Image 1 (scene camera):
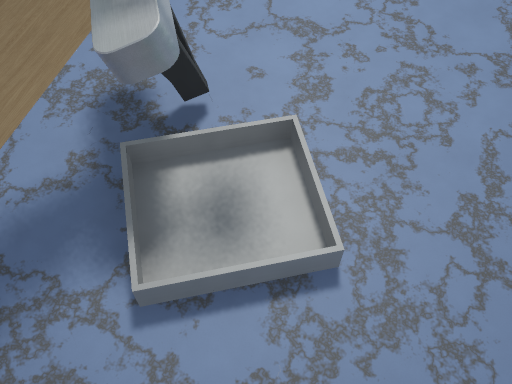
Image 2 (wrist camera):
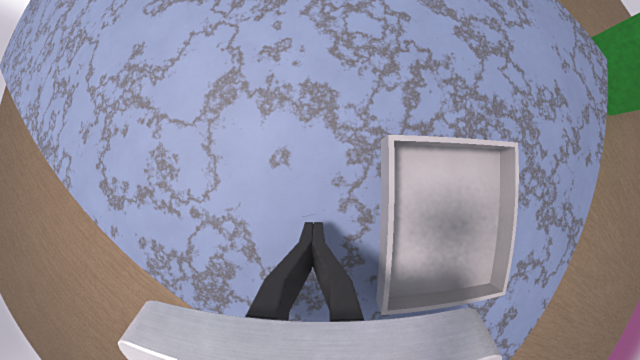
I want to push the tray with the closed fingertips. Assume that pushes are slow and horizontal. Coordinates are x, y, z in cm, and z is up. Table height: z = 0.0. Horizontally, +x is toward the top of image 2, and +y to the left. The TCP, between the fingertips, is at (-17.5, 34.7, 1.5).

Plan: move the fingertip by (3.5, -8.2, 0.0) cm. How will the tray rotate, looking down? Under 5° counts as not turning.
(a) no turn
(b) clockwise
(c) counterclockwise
b

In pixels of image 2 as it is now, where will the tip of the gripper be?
(423, 188)

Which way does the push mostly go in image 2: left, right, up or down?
right

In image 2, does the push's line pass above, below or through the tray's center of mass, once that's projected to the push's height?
Above it

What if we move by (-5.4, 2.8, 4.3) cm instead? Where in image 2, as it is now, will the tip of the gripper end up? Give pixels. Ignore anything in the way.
(268, 328)
